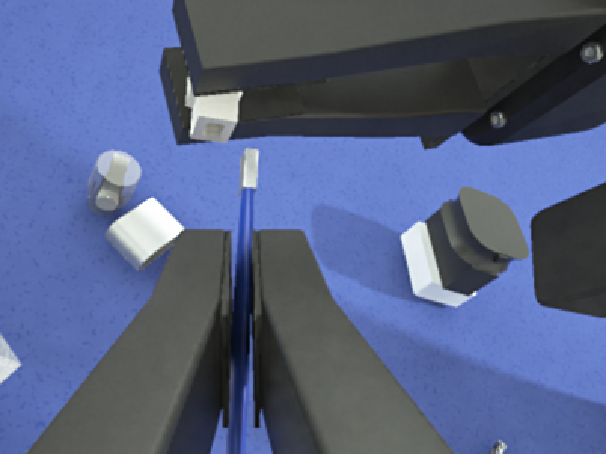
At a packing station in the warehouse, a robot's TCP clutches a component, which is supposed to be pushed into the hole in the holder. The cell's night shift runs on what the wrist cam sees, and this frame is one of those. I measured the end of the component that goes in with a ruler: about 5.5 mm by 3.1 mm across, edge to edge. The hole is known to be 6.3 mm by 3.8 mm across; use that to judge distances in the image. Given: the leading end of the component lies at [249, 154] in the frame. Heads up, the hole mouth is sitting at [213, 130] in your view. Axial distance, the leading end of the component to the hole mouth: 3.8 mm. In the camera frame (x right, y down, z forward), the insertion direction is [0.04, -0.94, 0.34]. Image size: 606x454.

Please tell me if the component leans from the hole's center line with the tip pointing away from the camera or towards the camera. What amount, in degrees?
Away, 3°
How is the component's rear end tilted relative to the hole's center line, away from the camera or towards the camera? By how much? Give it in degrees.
Towards, 3°
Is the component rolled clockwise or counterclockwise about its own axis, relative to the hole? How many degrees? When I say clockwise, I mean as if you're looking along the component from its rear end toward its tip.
Hard to tell from this view: somewhere between 18° clockwise and 10° counterclockwise. I'd look again from closer, or from another side.
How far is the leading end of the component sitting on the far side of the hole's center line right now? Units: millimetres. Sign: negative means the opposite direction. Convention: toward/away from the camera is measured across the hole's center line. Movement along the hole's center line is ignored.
+3
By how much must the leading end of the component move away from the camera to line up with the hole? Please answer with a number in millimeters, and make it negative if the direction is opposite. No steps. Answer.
-3
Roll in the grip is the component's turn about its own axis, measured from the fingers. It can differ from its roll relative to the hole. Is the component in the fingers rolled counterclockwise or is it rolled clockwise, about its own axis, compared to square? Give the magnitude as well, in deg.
Hard to tell from this view: probably between 32° clockwise and 3° clockwise. I'd look again from closer, or from another side.
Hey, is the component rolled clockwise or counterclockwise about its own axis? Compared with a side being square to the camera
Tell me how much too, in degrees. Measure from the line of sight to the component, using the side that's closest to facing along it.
Hard to tell from this view: probably between 27° clockwise and 2° counterclockwise. A closer look or another angle would help.
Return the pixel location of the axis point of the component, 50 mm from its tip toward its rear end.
[238, 390]
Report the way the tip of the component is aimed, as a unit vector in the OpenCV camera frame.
[0.05, -0.92, 0.39]
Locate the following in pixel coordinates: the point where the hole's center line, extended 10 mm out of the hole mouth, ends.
[210, 172]
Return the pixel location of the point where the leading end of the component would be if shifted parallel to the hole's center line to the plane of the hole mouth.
[249, 139]
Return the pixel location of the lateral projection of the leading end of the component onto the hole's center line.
[212, 145]
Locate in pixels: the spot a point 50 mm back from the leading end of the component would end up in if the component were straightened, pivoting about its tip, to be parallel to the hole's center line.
[239, 391]
